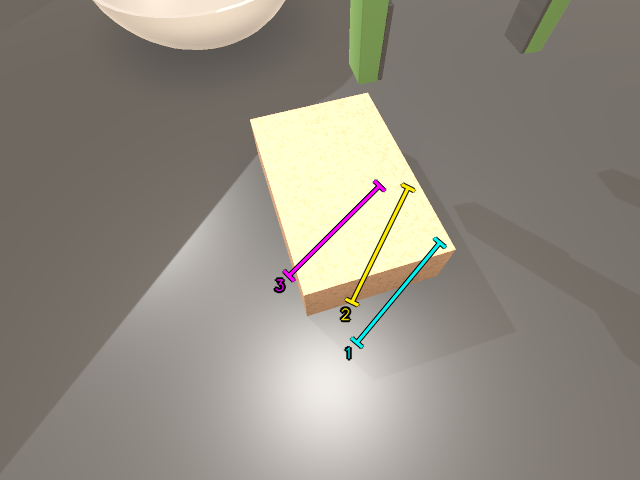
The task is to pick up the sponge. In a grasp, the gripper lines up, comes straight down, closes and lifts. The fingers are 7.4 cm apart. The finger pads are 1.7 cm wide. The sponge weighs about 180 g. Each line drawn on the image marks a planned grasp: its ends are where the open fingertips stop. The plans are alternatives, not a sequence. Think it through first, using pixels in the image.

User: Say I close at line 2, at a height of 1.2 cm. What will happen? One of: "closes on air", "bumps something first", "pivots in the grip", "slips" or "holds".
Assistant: Open fingertips: (351, 302) and (408, 187)
Way in: a finger hits the sponge at (406, 163).
Answer: bumps something first

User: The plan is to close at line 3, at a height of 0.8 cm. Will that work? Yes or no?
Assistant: Open fingertips: (288, 275) and (379, 185)
Way in: a finger hits the sponge at (373, 152).
Answer: No
